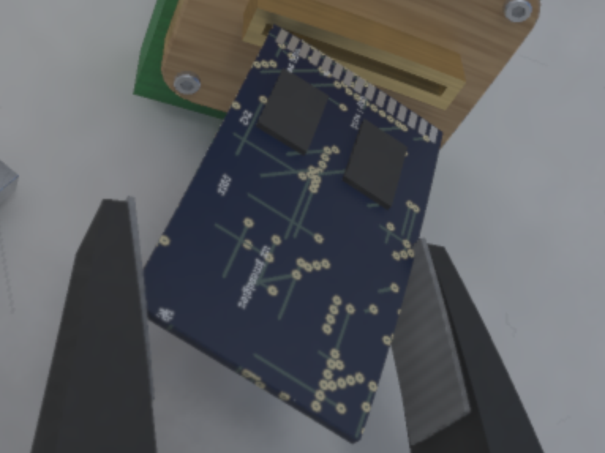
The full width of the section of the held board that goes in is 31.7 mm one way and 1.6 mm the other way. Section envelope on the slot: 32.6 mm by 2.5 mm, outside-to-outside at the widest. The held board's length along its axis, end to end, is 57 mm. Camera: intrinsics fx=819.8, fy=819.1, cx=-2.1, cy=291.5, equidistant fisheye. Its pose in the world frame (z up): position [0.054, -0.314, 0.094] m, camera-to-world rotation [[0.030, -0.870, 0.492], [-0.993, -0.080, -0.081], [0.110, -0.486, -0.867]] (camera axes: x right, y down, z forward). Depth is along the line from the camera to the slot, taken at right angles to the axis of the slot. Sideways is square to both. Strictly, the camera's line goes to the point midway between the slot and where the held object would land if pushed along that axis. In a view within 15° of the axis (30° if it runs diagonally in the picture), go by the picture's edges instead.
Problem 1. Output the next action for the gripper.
Swing the held board's tail end 14° right and 8° to the far side, pivoting on its leading end. Roll it 4° counterclockwise, as seen from its tail end. Then push it straight in.
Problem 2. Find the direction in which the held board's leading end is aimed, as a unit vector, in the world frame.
[0.88, -0.47, 0.00]
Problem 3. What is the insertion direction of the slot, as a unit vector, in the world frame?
[0.98, -0.20, 0.00]
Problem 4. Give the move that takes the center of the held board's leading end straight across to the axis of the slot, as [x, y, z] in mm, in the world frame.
[0.0, -0.1, 0.1]
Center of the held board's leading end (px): (358, 79)
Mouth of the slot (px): (357, 60)
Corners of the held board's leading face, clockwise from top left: (274, 22), (443, 131), (438, 137), (270, 29)
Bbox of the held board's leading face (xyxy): [270, 22, 443, 137]
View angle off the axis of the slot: 41°
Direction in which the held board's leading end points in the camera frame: [0.49, -0.73, 0.47]
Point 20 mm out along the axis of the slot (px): (366, 152)
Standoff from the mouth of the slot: 4.6 mm
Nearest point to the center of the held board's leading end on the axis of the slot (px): (359, 79)
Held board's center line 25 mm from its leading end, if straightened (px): (368, 204)
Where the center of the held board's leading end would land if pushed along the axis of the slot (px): (356, 60)
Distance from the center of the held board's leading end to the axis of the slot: 0.2 mm
